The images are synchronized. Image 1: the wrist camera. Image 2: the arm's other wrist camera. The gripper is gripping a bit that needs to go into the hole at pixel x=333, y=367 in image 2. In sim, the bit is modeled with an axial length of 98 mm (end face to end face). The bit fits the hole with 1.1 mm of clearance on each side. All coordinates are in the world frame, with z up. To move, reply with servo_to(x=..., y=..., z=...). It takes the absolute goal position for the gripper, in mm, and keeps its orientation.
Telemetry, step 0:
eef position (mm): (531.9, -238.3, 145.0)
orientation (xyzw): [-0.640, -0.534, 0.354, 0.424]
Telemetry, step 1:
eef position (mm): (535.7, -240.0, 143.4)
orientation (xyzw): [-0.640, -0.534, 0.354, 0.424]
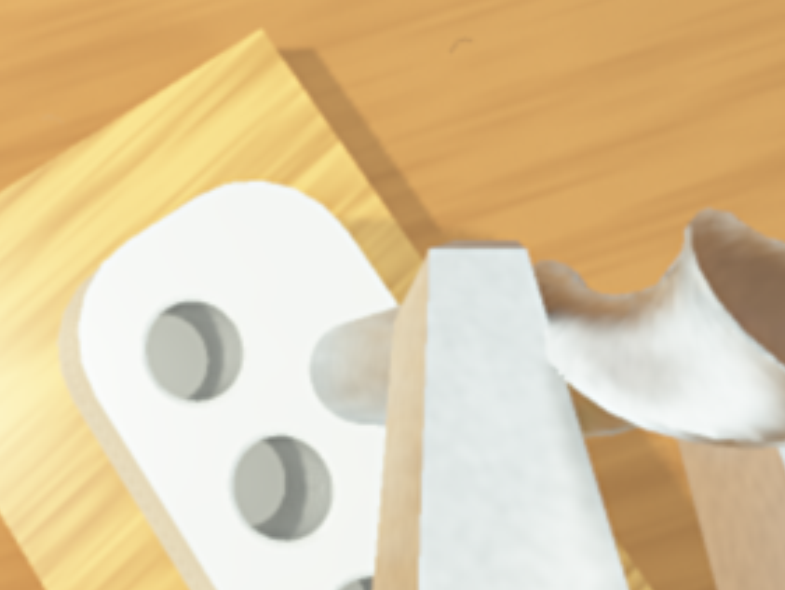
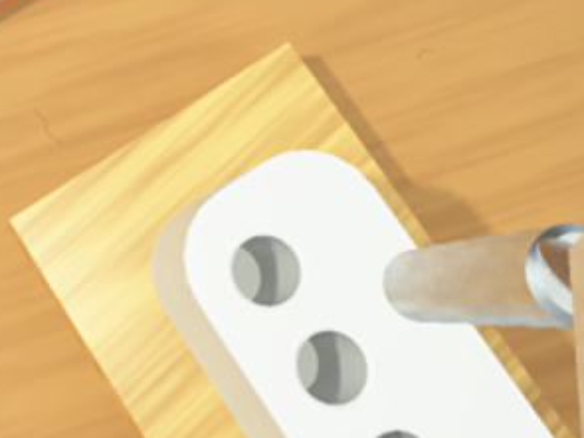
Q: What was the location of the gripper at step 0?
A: (531.9, -238.3, 145.0)
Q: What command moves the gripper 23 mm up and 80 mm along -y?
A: servo_to(x=535.7, y=-320.0, z=166.4)
